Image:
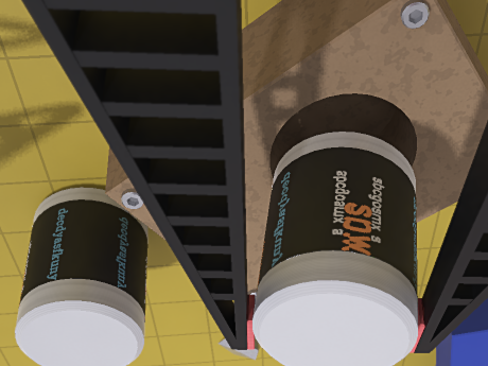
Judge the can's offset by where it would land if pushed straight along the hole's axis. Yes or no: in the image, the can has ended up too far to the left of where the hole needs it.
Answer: Yes

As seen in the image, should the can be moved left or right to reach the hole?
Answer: Right

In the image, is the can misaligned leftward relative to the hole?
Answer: Yes

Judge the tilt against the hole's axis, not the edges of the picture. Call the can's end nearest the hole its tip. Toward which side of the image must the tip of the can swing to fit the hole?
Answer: Left

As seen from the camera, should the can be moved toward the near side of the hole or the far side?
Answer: near
